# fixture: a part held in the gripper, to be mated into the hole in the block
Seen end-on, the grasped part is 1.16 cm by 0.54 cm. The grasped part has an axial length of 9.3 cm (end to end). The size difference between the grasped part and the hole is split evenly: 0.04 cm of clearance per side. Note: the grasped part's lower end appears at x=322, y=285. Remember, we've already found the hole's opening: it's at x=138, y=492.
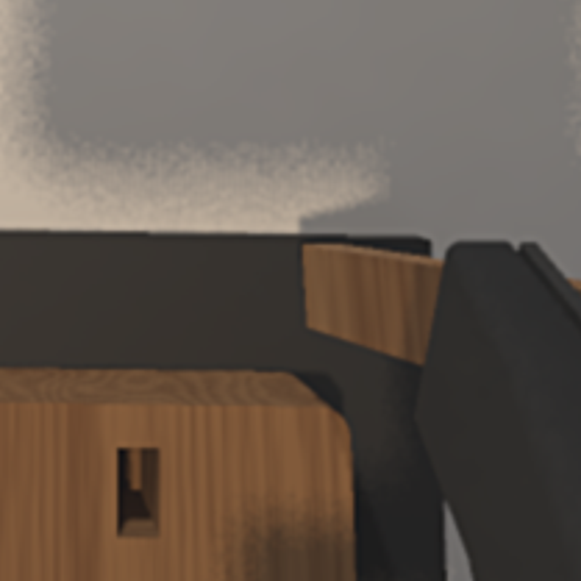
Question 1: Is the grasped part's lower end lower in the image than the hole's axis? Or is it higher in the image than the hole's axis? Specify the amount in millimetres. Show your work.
Tip at x=322, y=285, hole at x=138, y=492
Gap along the axis ≈ 1.9 mm
Pushed straight in, it lands at x=318, y=282
Its miss has a component of 209.5 px up in the image
Scale that way ≈ 7.11 px/mm
Offset = 209.5 / 7.11 = 29.5 mm
So: higher, 29.5 mm

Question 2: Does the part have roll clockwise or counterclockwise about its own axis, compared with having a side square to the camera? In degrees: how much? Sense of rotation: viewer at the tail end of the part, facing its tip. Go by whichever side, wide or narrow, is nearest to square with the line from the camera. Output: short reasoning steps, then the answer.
Across its tip, its midline runs from x=319, y=244 to x=325, y=326
Square to the camera, that would run from x=328, y=245 to x=316, y=325
So it's rolled about 13° counterclockwise
So: counterclockwise, 13 deg

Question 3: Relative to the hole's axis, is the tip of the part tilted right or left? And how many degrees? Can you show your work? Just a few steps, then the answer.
Tip at x=322, y=285
20 mm back along its center line: x=394, y=302
If it were straight, that would be at x=374, y=312
The difference has a component of 21.6 px right
At about 7.81 px/mm, that's 21.6 / 7.81 = 2.8 mm
Its tail end leans asin(2.8 / 20) = 8° that way, so its tip points left
So: left, 8 deg

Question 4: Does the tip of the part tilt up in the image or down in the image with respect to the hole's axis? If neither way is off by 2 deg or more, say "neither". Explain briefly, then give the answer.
Tip at x=322, y=285
20 mm back along its center line: x=394, y=302
If it were straight, that would be at x=374, y=312
The difference has a component of 9.5 px up in the image
At about 8.11 px/mm, that's 9.5 / 8.11 = 1.2 mm
Its tail end leans asin(1.2 / 20) = 3° that way, so its tip points down in the image
So: down

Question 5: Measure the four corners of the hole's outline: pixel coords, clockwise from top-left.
x=116, y=447, x=159, y=447, x=160, y=538, x=116, y=537
